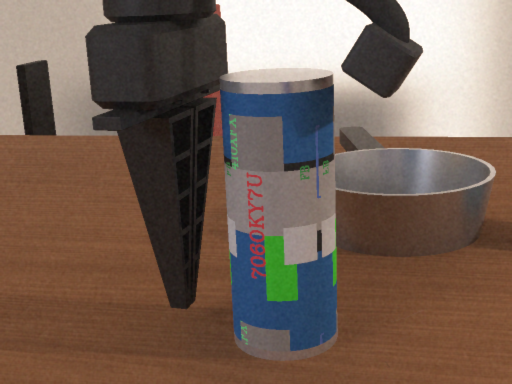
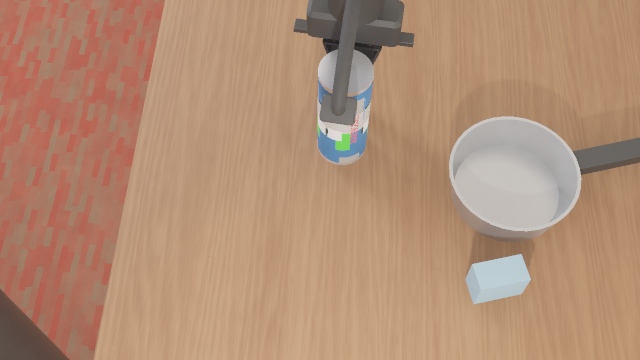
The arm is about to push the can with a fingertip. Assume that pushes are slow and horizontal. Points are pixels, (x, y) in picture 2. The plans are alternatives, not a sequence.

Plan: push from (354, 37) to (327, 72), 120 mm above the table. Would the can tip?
Yes

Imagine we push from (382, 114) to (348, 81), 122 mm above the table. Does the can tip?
Yes
